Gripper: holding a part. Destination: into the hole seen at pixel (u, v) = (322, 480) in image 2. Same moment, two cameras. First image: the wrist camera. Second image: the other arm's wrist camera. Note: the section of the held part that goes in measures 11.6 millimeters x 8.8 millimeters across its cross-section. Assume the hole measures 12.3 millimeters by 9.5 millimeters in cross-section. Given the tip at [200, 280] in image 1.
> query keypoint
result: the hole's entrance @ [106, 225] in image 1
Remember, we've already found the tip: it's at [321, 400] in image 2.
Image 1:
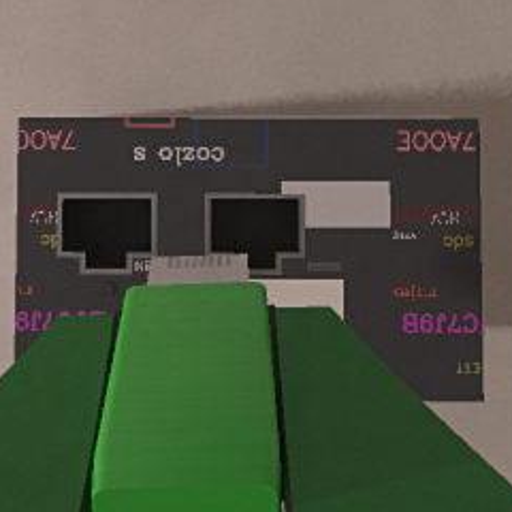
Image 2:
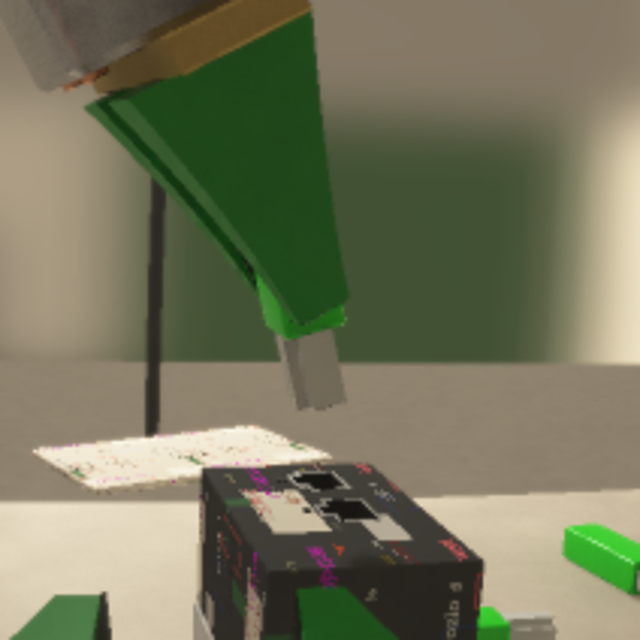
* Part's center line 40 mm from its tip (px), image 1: [192, 447]
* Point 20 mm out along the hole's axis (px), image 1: [87, 237]
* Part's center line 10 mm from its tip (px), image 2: [310, 350]
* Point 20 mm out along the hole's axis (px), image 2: [327, 386]
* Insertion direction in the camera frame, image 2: [-0.04, 0.99, 0.15]
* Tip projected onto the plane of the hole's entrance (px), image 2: [315, 500]
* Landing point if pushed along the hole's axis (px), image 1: [207, 263]
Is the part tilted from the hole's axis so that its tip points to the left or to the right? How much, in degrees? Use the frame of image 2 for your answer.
Right, 14°
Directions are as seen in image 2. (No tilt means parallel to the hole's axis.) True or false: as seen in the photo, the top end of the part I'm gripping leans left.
True
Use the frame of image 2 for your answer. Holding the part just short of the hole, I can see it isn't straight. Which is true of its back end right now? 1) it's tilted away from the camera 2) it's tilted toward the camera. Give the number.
2
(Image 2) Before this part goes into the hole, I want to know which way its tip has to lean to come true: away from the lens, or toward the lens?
Toward the lens
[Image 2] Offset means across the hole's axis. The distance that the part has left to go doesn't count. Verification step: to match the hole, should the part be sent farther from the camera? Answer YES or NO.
YES
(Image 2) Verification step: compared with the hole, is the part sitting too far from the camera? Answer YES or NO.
NO
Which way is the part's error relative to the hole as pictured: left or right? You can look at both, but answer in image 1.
Right
